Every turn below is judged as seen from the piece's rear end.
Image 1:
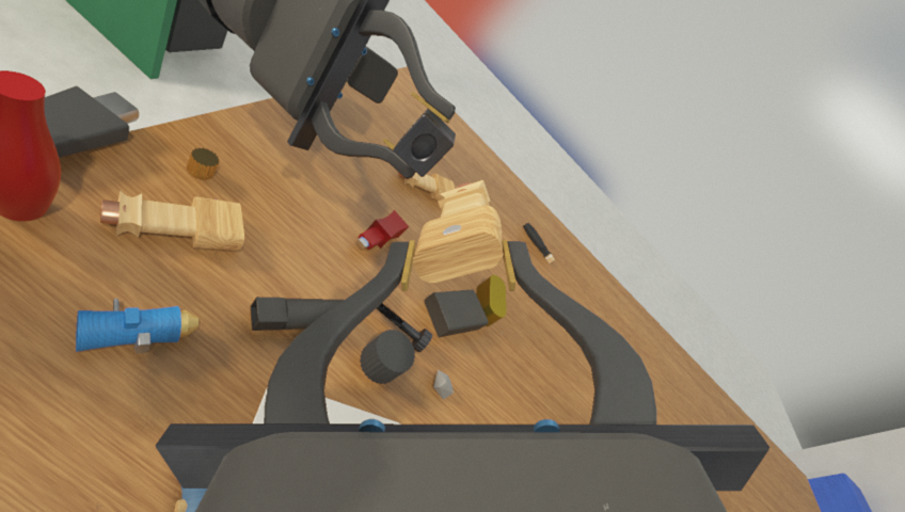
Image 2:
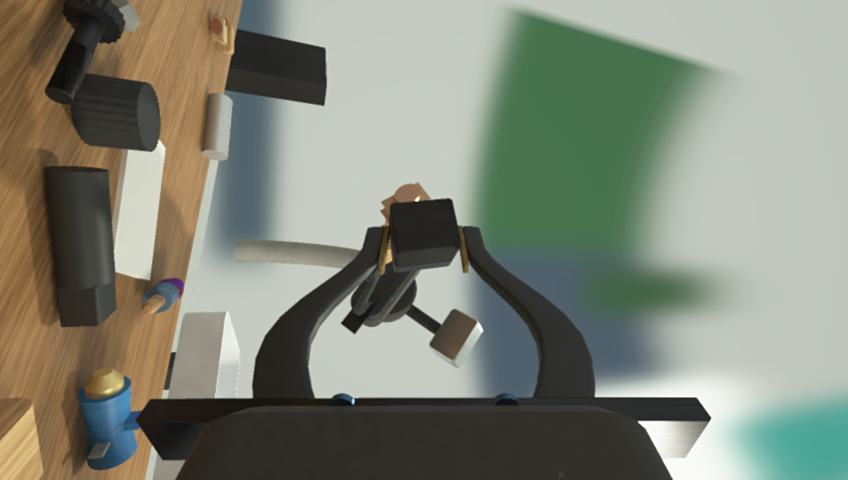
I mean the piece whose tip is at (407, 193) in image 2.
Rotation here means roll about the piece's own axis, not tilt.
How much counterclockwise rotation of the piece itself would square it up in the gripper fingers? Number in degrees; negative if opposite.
-19

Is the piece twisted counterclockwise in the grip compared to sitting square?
Yes
